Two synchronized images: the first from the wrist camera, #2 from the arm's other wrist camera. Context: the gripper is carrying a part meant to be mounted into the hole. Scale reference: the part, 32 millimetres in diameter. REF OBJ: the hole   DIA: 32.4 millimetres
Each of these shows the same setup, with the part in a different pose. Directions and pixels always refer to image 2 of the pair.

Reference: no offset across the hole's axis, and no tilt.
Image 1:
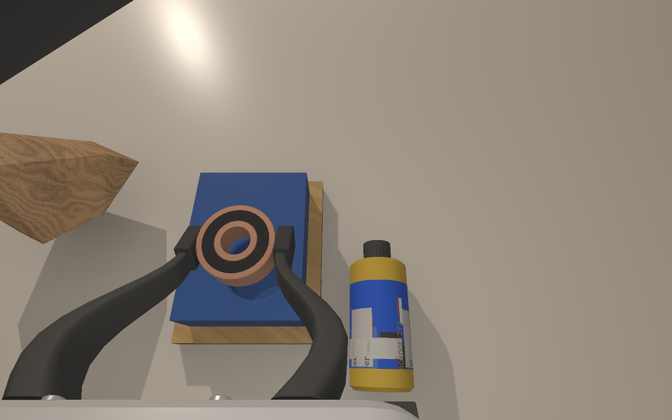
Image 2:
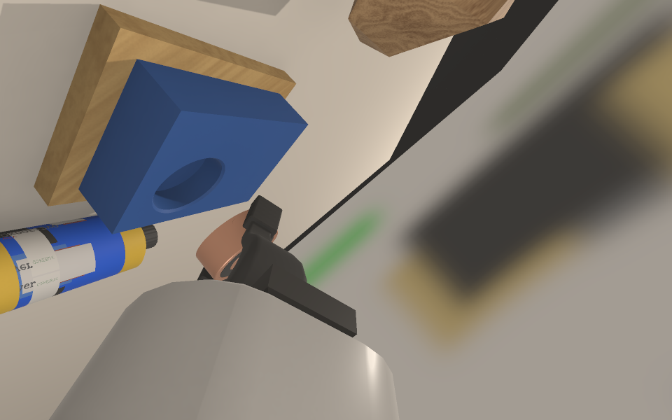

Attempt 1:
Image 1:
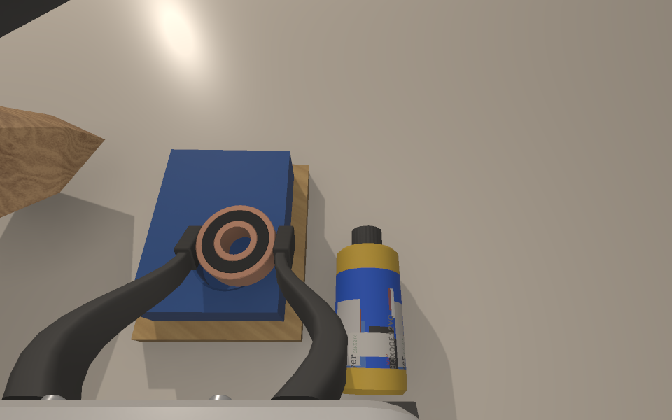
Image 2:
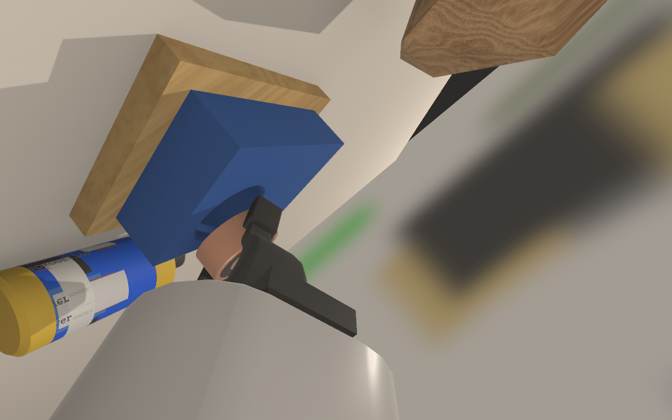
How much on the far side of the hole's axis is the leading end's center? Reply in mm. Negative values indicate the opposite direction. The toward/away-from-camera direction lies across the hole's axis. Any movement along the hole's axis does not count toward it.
4.3
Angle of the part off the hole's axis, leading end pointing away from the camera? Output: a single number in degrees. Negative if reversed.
1.7
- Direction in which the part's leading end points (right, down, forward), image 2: [-0.66, -0.74, 0.15]

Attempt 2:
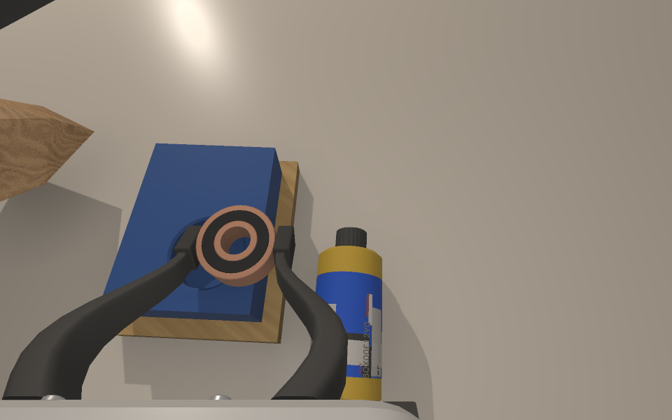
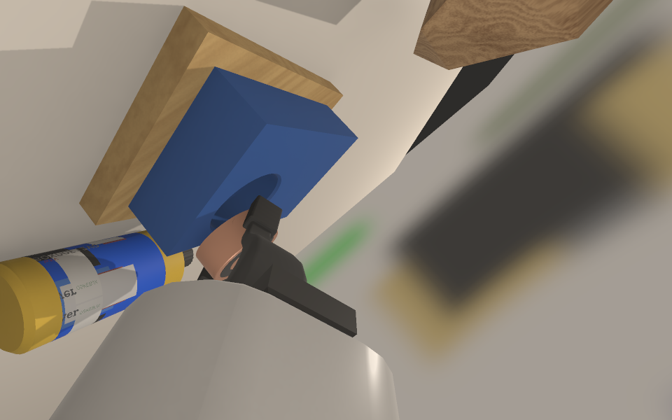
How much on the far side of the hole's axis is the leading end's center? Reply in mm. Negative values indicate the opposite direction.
10.5
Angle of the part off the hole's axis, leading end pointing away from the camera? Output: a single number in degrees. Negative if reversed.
0.0
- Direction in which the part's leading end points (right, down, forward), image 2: [-0.66, -0.74, 0.15]

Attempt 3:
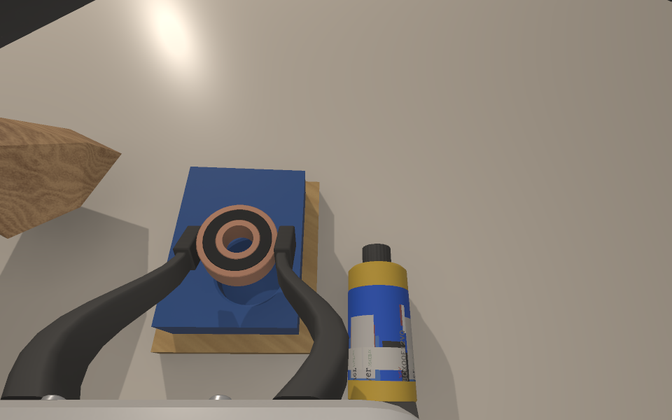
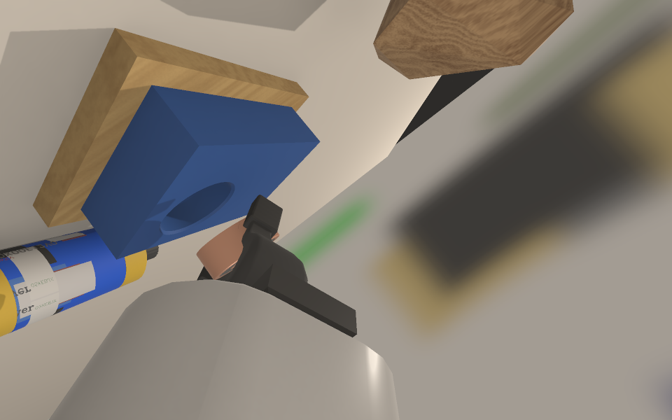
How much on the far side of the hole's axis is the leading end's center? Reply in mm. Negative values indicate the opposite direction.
1.4
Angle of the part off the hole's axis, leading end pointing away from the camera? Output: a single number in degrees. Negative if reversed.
-4.8
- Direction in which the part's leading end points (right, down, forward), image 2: [-0.58, -0.81, 0.03]
